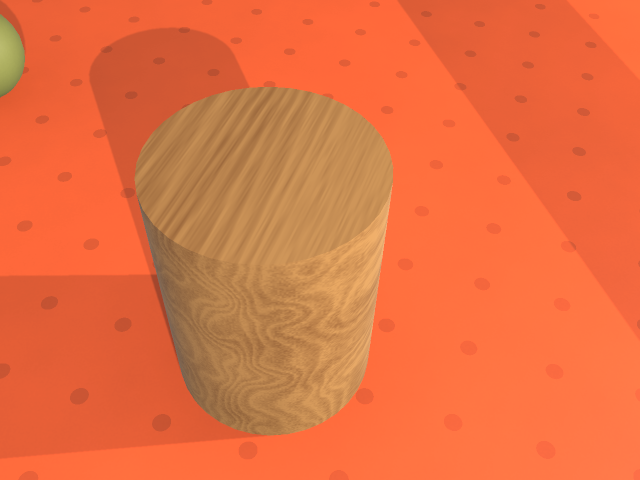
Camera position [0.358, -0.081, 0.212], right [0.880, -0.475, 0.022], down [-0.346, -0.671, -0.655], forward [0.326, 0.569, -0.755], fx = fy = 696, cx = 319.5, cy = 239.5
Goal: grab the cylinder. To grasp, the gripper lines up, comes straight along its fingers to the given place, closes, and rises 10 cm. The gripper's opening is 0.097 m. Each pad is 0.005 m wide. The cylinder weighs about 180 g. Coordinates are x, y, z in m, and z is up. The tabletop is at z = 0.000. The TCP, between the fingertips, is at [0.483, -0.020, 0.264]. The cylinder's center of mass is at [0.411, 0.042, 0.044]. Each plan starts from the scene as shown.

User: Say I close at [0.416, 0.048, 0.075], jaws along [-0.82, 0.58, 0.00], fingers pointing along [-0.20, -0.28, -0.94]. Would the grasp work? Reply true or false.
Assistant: true

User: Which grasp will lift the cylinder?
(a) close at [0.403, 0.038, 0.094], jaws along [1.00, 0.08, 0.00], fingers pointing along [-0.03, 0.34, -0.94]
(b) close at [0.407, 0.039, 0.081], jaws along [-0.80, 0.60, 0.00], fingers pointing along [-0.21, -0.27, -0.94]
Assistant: (b)

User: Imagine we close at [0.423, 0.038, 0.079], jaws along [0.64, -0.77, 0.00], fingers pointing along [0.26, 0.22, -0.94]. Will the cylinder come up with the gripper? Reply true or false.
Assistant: true

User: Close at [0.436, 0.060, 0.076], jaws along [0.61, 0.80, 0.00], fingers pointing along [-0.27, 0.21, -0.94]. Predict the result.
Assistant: A finger hits the cylinder on the way in.

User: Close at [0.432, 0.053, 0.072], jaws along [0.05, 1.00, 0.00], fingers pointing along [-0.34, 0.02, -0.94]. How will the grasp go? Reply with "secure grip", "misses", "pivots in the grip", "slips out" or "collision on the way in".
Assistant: slips out
